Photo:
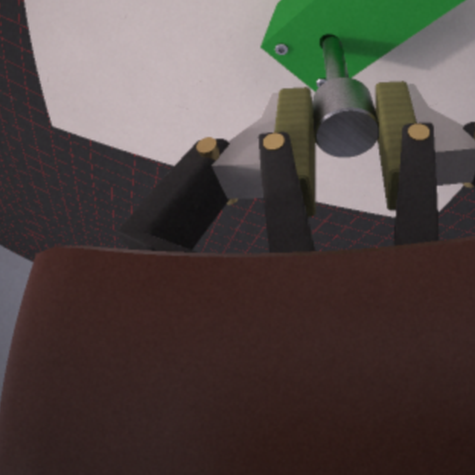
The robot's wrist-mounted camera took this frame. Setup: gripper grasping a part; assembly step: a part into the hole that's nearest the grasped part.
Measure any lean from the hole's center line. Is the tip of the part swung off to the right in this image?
No.
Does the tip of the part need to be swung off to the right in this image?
Yes.
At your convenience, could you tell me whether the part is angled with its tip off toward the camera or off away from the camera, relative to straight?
Away
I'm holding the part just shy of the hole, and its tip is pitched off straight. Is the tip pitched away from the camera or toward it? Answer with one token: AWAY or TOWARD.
AWAY
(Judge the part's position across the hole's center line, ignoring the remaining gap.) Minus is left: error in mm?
1.0 mm
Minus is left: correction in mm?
-1.0 mm
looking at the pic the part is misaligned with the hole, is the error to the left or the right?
to the right
